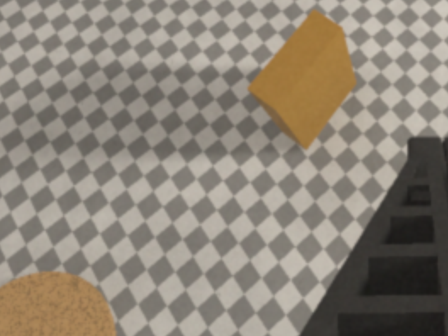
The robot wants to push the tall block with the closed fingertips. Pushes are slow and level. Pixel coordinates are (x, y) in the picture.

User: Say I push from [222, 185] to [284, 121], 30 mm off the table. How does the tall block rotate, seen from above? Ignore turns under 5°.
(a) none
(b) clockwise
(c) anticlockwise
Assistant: a
